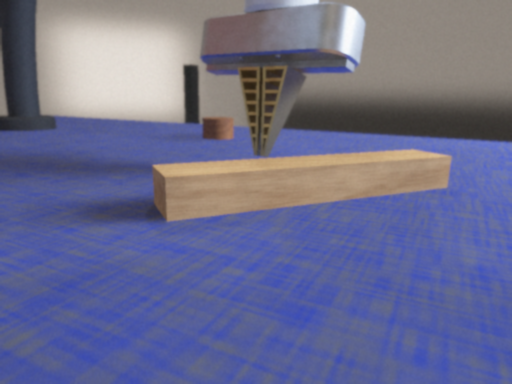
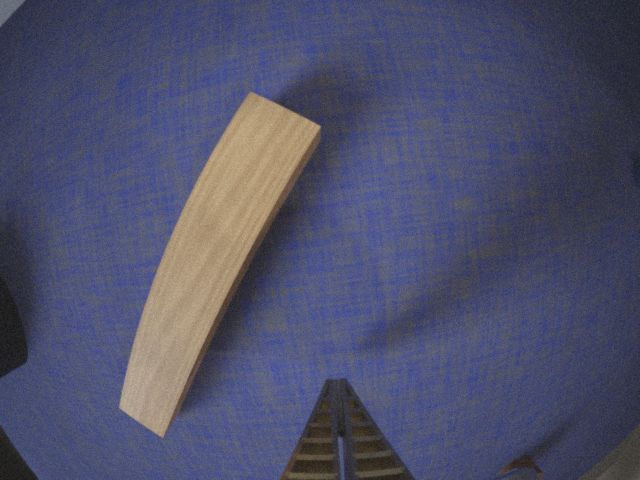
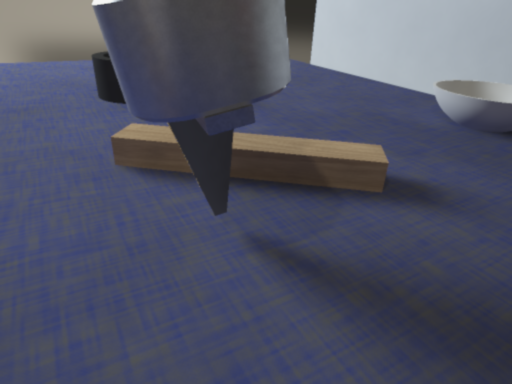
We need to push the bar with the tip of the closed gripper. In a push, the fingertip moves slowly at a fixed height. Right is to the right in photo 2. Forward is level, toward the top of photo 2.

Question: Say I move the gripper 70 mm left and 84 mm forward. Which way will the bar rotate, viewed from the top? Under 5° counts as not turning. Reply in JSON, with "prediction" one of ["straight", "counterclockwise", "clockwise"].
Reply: {"prediction": "counterclockwise"}

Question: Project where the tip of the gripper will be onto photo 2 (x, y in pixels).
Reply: (184, 212)

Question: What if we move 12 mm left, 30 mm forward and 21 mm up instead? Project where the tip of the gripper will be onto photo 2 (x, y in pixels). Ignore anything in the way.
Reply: (308, 353)
